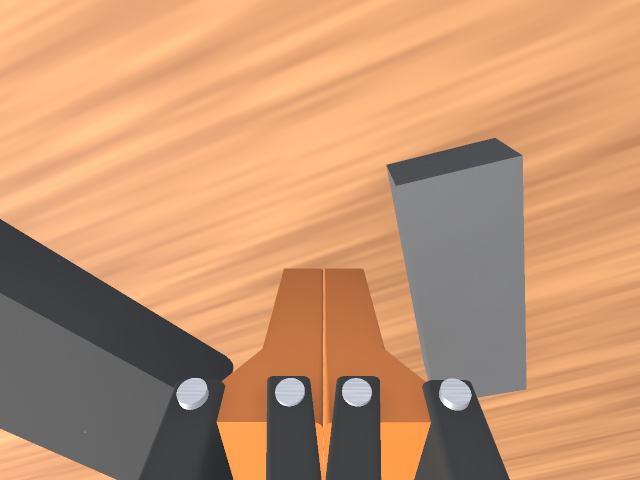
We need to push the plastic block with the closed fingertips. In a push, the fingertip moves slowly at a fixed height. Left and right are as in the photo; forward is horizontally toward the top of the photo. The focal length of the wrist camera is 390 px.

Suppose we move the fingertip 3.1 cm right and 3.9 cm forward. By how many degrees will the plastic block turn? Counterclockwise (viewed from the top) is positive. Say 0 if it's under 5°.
-37
